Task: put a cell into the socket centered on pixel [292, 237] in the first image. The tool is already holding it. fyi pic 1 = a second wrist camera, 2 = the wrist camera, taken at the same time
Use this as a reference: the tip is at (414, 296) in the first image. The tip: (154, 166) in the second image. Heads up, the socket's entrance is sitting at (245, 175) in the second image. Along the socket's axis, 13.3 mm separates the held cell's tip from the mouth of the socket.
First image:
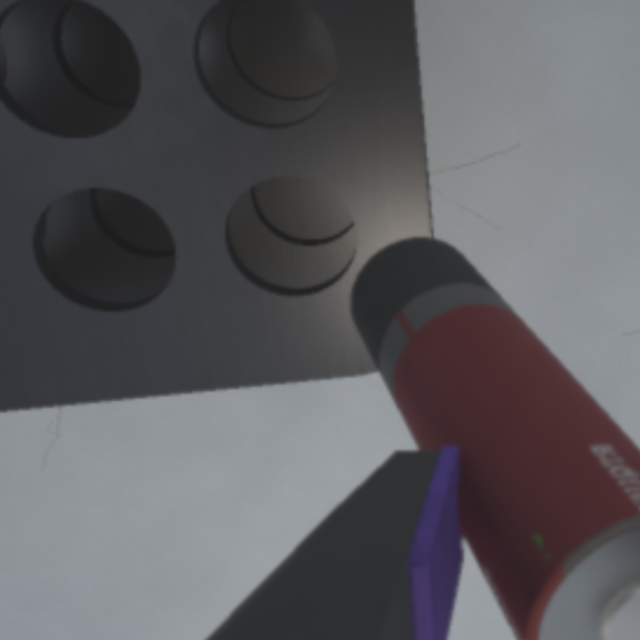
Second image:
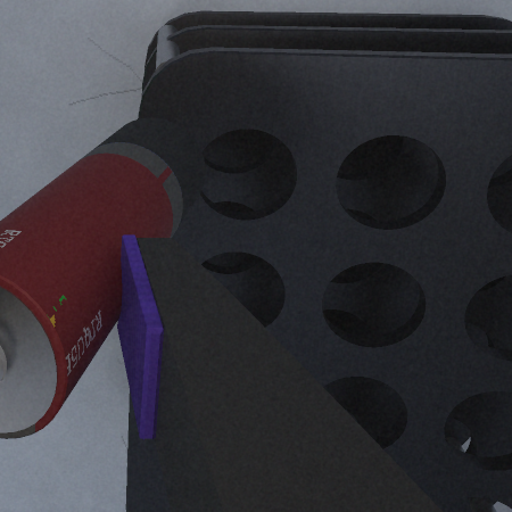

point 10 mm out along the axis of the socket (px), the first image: (284, 259)
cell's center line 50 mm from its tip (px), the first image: (557, 501)
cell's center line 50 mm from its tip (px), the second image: (41, 288)
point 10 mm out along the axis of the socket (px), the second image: (251, 195)
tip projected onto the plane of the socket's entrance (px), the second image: (155, 142)
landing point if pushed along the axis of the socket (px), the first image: (412, 265)
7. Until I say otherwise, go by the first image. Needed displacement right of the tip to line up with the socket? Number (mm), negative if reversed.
-18.3
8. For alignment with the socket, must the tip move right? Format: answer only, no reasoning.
no
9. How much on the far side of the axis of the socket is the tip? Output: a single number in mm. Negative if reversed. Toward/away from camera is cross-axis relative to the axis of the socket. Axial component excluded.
1.5
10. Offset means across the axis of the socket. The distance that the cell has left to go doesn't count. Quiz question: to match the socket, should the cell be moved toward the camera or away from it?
Toward it
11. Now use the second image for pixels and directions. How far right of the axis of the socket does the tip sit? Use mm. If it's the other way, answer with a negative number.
-16.2
